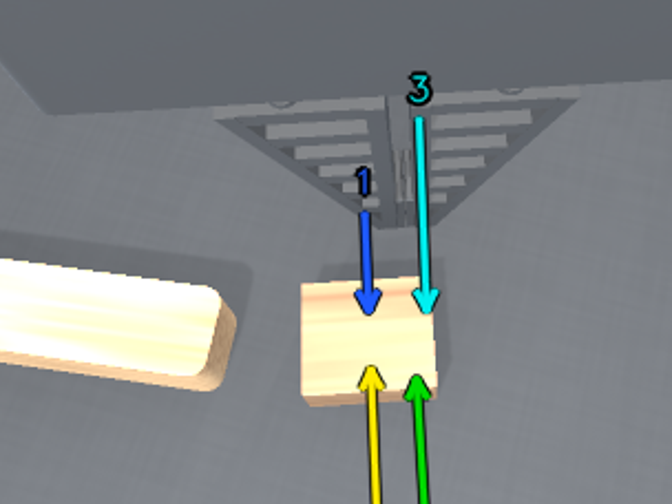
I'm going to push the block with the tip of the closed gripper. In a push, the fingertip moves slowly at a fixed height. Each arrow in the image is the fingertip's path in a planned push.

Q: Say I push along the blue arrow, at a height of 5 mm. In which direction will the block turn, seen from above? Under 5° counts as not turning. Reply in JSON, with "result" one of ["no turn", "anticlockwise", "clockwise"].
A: {"result": "no turn"}
